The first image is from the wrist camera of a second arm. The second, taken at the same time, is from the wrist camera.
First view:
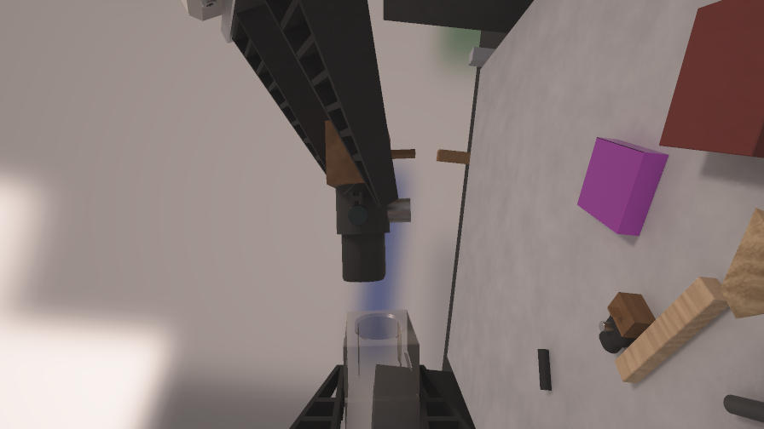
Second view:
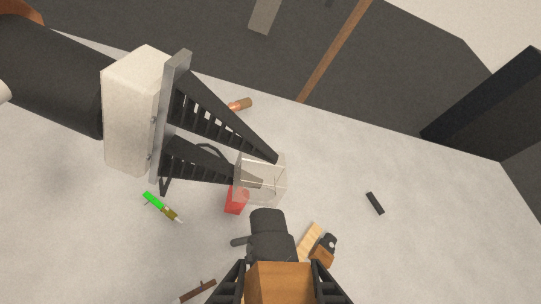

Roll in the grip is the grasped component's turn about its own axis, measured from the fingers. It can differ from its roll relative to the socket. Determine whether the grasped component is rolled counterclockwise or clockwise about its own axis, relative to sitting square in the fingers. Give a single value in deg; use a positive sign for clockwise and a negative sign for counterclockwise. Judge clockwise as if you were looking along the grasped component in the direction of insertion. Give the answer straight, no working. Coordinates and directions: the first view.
28

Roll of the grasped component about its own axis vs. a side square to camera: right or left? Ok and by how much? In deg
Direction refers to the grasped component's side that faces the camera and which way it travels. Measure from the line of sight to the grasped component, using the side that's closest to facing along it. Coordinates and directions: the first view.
Left, 7 deg

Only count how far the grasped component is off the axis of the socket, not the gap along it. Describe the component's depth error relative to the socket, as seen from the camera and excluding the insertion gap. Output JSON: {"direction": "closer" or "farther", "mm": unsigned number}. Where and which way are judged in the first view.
{"direction": "farther", "mm": 3}

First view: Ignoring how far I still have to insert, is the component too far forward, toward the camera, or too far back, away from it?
It's too far back.

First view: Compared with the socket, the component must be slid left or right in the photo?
Right

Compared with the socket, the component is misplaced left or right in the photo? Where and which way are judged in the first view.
Left

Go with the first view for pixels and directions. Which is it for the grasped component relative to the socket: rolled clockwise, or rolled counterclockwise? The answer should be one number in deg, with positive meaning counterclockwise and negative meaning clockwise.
-8

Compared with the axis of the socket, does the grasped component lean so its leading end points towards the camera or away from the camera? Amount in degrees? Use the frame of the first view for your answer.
Towards, 7 deg
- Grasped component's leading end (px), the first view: (364, 277)
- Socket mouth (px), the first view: (378, 325)
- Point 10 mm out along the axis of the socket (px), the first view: (378, 297)
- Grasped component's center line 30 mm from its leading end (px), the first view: (362, 192)
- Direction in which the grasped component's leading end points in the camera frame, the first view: [0.03, 1.00, -0.03]
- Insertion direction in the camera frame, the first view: [0.02, 0.99, 0.10]
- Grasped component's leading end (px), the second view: (266, 214)
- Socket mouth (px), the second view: (259, 195)
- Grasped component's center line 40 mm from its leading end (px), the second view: (279, 286)
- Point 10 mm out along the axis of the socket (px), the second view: (259, 208)
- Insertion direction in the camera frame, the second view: [-0.04, -0.71, 0.70]
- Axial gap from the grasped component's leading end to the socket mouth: 16 mm
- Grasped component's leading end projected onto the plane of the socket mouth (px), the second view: (265, 192)
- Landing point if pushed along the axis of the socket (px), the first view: (365, 322)

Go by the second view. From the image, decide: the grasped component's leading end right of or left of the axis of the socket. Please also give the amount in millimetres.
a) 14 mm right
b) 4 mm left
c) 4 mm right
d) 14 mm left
c
